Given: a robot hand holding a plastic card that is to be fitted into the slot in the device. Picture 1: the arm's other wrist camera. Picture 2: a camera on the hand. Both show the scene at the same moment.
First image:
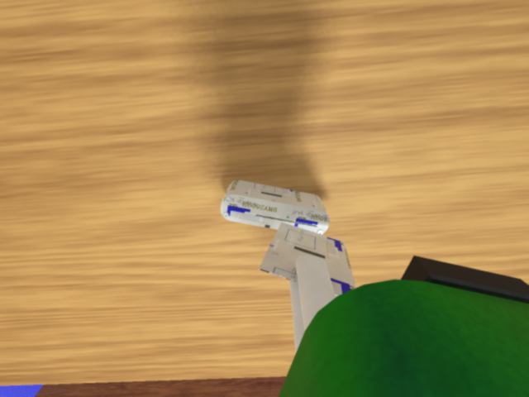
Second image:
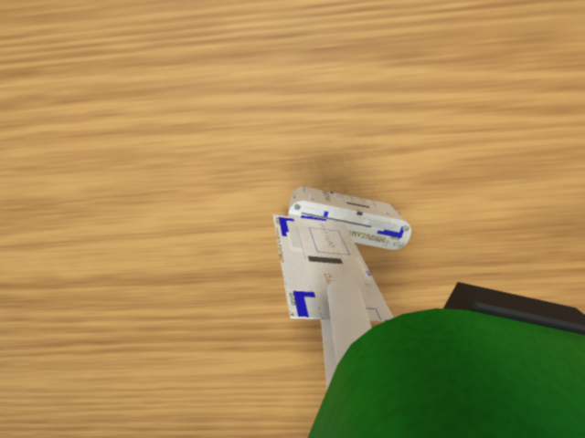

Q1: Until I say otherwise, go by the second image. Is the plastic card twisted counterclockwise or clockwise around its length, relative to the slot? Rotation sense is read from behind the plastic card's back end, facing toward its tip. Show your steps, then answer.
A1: Across its tip, its midline runs from [274, 215] to [342, 223]
Matched to the slot, that would run from [274, 216] to [342, 222]
So it's rolled about 2° clockwise
Answer: clockwise
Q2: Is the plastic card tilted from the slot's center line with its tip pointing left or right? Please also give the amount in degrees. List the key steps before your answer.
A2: Tip at [309, 219]
50 mm back along its center line: [326, 267]
If it were straight, that would be at [311, 254]
The difference has a component of 12.8 px right
At about 1.77 px/mm, that's 12.8 / 1.77 = 7.2 mm
Its back end leans asin(7.2 / 50) = 8° that way, so its tip points left
Answer: left, 8°
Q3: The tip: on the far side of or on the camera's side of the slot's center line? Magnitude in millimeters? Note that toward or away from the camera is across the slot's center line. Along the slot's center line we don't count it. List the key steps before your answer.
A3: The second image: tip at [309, 219], slot at [336, 220]
The first image: tip at [312, 231], slot at [286, 220]
Let g be the gap along the axis, d the offset away from the second image's camera, and s the offset to the right in the second image
s ≈ -19.4 mm
In the second image it looks -5.3 mm out along the axis: 0.4 g + 0.91 d + 0.1 s = -5.3
In the first image it looks 11.6 mm out along the axis: 0.47 g - 0.88 d + 0.04 s = 11.6
Solving: g = 10.7 mm, d = -8.4 mm
Answer: camera's side, 8.4 mm
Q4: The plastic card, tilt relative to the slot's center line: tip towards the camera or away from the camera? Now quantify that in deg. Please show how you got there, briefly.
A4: If it were straight, the plastic card would be seen about 23° from end-on
It's seen about 36° from end-on
Its back end leans 36 - 23 = 13° away from the camera, so its tip points towards the camera
Answer: towards, 13°
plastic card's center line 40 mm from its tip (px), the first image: [310, 250]
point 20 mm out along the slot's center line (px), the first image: [288, 232]
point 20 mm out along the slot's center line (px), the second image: [339, 231]
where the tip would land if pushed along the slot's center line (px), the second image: [309, 214]
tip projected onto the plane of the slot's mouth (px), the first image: [310, 225]
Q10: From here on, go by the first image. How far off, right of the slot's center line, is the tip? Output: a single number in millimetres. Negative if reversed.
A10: 19.0
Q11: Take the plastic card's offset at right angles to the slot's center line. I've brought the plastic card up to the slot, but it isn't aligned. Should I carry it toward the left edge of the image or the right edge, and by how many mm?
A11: The left edge, 19.0 mm
